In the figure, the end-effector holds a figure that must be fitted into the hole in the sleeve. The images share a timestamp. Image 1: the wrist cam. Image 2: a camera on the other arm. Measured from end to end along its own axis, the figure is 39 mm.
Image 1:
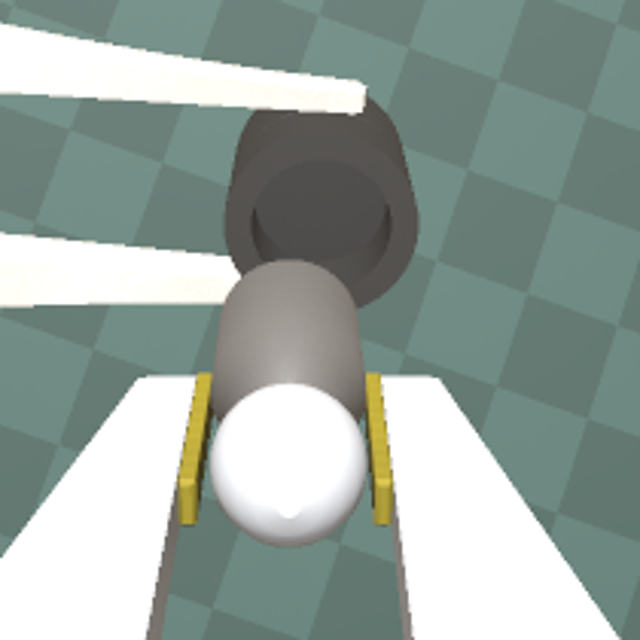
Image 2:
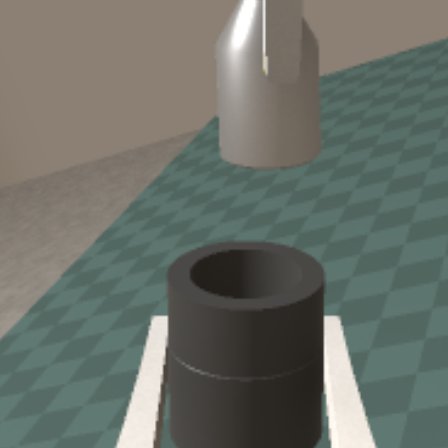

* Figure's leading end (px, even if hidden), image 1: [288, 322]
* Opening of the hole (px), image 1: [321, 226]
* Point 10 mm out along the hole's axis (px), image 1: [322, 254]
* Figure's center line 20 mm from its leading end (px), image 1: [288, 402]
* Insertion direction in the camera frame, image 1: [0.00, -0.28, 0.96]
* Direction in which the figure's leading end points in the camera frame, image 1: [-0.02, -0.24, 0.97]
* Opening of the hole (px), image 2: [245, 272]
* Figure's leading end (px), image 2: [270, 154]
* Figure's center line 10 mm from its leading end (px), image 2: [268, 93]
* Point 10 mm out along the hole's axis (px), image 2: [245, 215]
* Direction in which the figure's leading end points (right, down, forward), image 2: [0.04, 0.99, 0.13]
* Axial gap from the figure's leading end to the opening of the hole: 21.6 mm
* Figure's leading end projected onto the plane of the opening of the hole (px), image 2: [270, 282]
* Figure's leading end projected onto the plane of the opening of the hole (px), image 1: [291, 252]
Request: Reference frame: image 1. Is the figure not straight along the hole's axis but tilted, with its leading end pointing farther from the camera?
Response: Yes
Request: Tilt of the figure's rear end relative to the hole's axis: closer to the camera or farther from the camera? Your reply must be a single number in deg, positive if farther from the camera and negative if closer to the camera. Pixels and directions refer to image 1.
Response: -2
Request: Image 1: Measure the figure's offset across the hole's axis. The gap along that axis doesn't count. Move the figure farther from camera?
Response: No
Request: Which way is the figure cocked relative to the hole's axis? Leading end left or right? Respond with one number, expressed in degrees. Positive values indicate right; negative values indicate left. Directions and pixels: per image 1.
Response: -1
